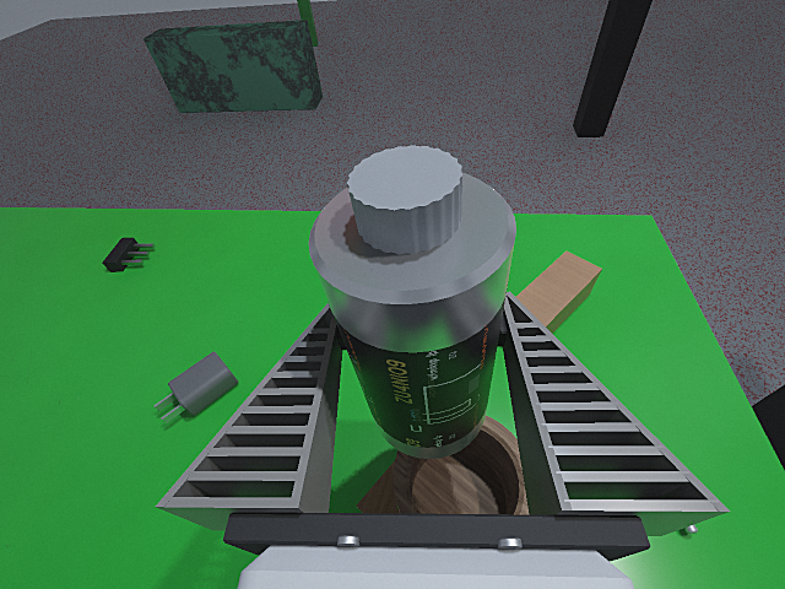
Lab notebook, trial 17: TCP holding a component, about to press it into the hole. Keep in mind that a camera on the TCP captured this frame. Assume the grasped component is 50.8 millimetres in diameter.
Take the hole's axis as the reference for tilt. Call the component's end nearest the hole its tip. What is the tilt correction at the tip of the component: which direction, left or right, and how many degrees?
Left, 2°
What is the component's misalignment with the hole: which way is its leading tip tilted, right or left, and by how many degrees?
Right, 2 degrees
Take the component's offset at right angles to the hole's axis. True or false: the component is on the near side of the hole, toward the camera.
False
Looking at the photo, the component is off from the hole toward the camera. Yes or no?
No
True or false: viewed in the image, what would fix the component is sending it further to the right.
True
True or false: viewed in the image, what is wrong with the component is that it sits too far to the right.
False
